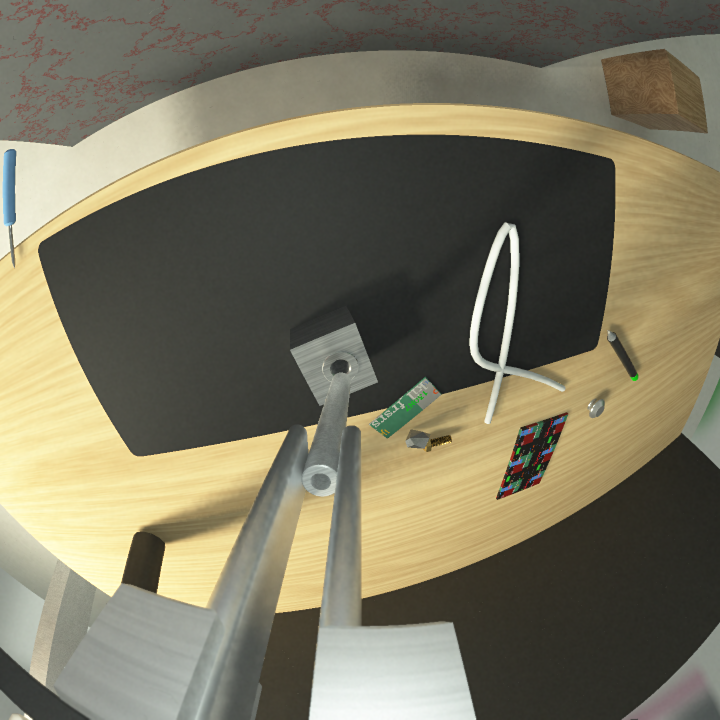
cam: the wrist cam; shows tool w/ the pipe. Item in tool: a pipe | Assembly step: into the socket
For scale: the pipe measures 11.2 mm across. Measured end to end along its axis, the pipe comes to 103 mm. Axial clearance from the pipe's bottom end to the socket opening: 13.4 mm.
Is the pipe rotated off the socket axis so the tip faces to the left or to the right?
right
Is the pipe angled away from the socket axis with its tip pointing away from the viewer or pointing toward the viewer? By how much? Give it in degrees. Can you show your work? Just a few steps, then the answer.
Tip at (341, 381)
50 mm back along its center line: (334, 413)
If it were straight, that would be at (357, 438)
The difference has a component of 26.3 px toward the viewer
At about 1.68 px/mm, that's 26.3 / 1.68 = 15.7 mm
Its tail end leans asin(15.7 / 50) = 18° that way, so its tip points away from the viewer
Final answer: away, 18°
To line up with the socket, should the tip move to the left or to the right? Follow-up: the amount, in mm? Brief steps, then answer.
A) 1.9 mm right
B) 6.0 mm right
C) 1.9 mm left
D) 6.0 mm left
Tip at (341, 381), socket at (340, 368)
Gap along the axis ≈ 13.4 mm
Pushed straight in, it lands at (338, 370)
Its miss has a component of 3.0 px to the left
Scale that way ≈ 1.61 px/mm
Offset = 3.0 / 1.61 = 1.9 mm
Final answer: A
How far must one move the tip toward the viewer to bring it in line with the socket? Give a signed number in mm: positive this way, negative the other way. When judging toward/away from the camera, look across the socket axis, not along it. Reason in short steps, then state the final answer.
Tip at (341, 381), socket at (340, 368)
Gap along the axis ≈ 13.4 mm
Pushed straight in, it lands at (338, 370)
Its miss has a component of 1.3 px away from the viewer
Scale that way ≈ 1.38 px/mm
Offset = 1.3 / 1.38 = 0.9 mm
Final answer: 0.9
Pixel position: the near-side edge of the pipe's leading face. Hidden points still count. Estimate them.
(339, 372)
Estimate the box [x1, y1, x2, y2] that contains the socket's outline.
[331, 360, 349, 376]
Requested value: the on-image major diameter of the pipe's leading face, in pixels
19 px
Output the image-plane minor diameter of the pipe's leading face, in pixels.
18 px
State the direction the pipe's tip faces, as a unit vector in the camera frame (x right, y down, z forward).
[0.00, -0.21, 0.98]
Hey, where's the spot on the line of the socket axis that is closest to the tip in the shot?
(343, 379)
